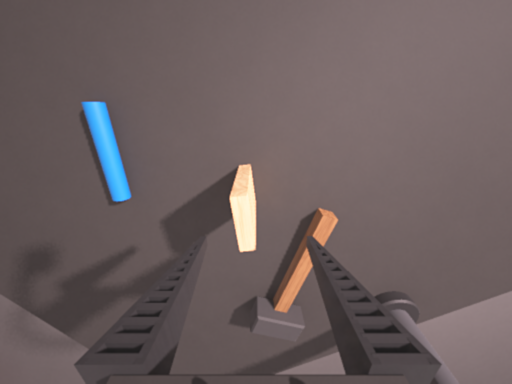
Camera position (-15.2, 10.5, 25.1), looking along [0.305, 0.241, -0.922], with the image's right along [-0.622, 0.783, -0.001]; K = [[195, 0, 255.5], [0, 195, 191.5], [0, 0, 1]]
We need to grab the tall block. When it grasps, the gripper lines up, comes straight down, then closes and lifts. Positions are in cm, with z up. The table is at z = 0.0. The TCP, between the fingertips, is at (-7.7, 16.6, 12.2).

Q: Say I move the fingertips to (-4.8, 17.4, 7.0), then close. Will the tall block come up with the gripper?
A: Yes

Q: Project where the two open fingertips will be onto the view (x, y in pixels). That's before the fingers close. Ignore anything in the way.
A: (210, 232) and (282, 232)

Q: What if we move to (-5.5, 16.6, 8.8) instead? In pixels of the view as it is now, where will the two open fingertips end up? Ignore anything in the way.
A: (202, 234) and (282, 234)

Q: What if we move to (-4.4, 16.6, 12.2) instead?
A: (186, 265) and (279, 265)
